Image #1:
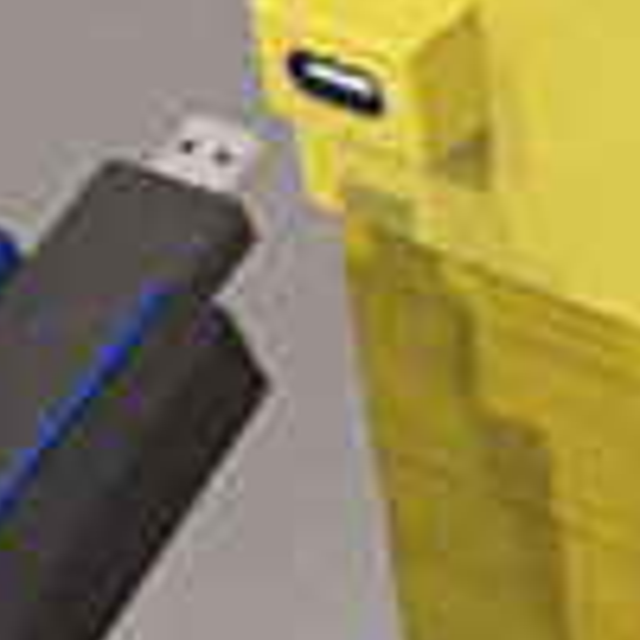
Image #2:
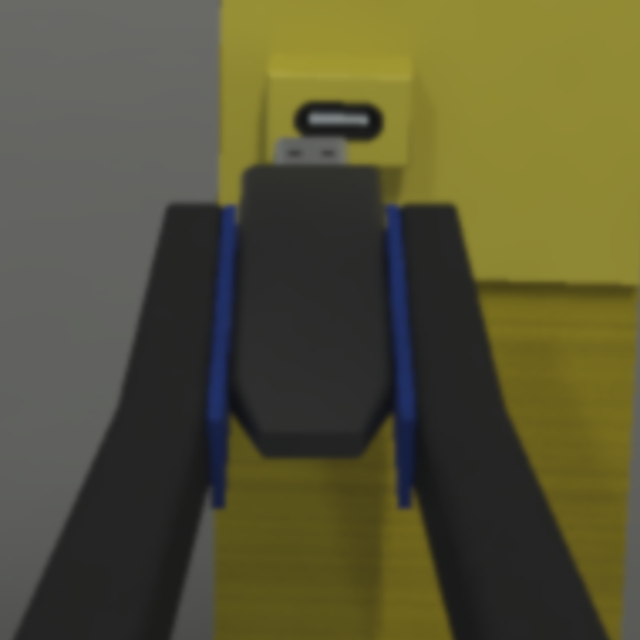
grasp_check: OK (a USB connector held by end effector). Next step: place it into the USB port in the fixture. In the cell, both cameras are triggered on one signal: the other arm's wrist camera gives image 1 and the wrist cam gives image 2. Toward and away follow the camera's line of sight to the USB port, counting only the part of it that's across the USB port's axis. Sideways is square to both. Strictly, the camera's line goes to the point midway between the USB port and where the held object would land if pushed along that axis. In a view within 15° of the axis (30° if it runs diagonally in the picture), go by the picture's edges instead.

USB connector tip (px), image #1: (233, 132)
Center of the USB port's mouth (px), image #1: (335, 84)
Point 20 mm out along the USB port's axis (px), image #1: (170, 210)
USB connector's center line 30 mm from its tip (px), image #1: (13, 416)
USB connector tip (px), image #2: (311, 145)
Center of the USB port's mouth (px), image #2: (338, 121)
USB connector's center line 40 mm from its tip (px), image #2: (311, 396)
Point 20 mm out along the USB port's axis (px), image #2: (336, 175)
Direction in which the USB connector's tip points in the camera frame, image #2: [0.00, -0.44, 0.90]
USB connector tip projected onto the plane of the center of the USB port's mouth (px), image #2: (313, 121)
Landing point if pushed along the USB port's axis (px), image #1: (308, 75)

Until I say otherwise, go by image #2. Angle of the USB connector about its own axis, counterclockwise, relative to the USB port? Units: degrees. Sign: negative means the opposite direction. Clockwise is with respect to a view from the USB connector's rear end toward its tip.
1

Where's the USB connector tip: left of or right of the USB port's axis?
Left

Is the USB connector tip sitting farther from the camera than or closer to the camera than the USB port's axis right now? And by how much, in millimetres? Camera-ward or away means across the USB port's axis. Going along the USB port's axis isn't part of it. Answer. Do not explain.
Farther, 0.3 mm

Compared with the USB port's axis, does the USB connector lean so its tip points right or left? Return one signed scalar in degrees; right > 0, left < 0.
-3

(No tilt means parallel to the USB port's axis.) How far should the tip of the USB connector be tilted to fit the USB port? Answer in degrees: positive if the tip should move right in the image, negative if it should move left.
+3°

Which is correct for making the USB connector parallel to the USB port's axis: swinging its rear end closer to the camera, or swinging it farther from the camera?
Closer
